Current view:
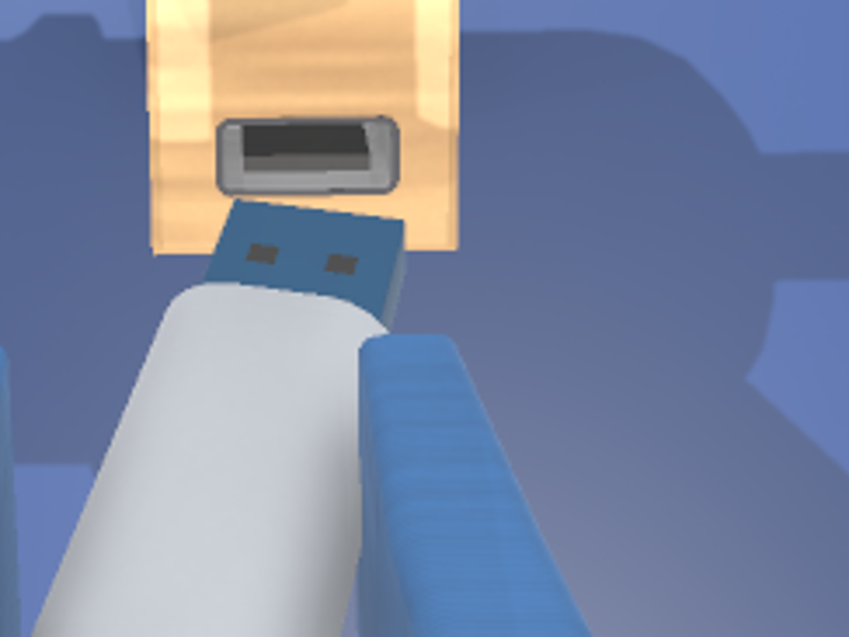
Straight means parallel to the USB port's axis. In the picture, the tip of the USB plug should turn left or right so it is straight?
left
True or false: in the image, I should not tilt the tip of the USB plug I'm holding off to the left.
False
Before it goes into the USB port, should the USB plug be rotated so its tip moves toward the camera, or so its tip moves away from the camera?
It should be rotated so its tip moves away from the camera.
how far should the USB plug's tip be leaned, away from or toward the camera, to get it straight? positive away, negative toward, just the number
+10°
